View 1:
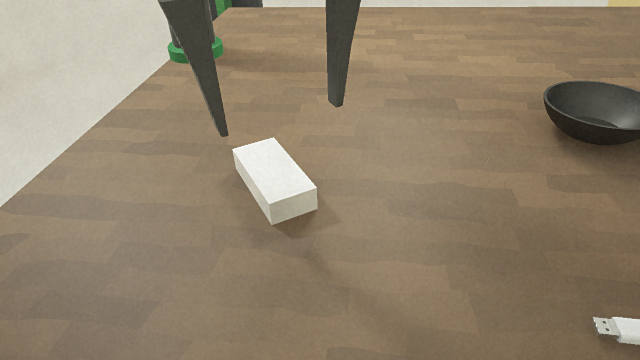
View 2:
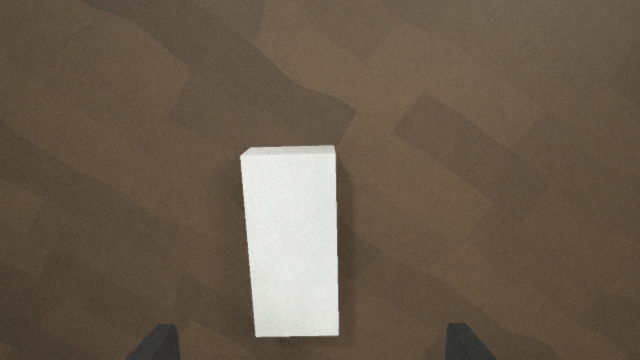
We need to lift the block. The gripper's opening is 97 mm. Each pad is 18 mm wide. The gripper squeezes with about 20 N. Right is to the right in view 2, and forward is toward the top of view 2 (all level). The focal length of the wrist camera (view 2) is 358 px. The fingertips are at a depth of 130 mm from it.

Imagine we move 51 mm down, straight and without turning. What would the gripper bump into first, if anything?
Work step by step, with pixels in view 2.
Path of the gripper's tip: (311, 342) to (315, 271)
Height above the table: 77 mm to 26 mm
Nothing is in the way.
Answer: Nothing

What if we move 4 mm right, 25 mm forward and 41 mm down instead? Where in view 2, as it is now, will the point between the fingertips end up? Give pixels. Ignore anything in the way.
(324, 234)

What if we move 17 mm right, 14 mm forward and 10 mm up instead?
(362, 327)
